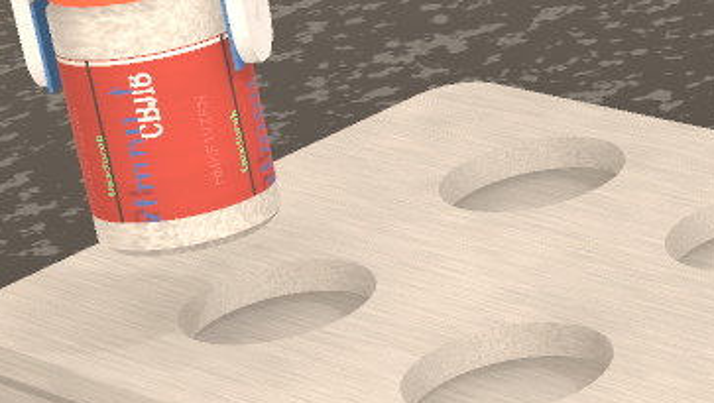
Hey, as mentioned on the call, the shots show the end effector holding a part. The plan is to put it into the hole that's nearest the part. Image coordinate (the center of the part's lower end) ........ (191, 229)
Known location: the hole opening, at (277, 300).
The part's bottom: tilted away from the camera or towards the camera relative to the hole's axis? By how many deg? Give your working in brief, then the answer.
Bottom at (191, 229)
30 mm back along its center line: (160, 84)
If it were straight, that would be at (156, 88)
The difference has a component of 4.1 px away from the camera
At about 1.6 px/mm, that's 4.1 / 1.6 = 2.6 mm
Its tail end leans asin(2.6 / 30) = 5° that way, so its bottom points towards the camera
Answer: 5° towards
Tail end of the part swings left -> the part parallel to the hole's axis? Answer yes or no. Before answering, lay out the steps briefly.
Bottom at (191, 229)
30 mm back along its center line: (160, 84)
If it were straight, that would be at (156, 88)
The difference has a component of 4.3 px right
At about 5.17 px/mm, that's 4.3 / 5.17 = 0.8 mm
Its tail end leans asin(0.8 / 30) = 2° that way, so its bottom points left
Answer: Yes
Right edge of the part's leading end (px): (273, 212)
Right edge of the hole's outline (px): (375, 277)
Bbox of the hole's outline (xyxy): [177, 258, 376, 344]
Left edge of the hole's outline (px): (177, 323)
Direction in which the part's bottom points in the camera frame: [0.14, 0.92, 0.36]
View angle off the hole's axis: 68°
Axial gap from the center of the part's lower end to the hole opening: 18.4 mm
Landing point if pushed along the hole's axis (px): (212, 312)
